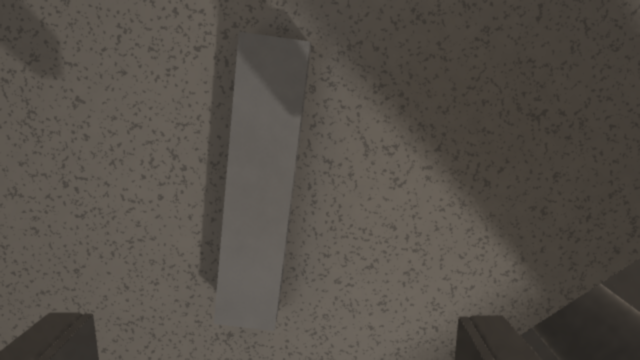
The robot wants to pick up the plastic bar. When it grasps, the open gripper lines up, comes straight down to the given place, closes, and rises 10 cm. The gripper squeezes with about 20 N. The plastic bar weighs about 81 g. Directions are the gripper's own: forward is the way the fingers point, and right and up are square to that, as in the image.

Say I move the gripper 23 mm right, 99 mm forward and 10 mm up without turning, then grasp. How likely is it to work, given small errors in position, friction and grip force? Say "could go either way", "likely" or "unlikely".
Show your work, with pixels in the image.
Open fingertips: (255, 193) and (440, 195)
Their height above the table: 13 mm
Way in: a finger hits the plastic bar at (247, 216).
Answer: unlikely

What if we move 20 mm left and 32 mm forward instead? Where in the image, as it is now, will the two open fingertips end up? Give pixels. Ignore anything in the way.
(87, 280) and (360, 281)

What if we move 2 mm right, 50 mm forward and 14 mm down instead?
(178, 294) and (415, 296)

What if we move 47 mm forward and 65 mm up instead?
(151, 66) and (425, 68)

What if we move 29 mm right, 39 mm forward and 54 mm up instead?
(240, 102) and (526, 104)

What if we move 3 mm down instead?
(99, 353) and (454, 356)
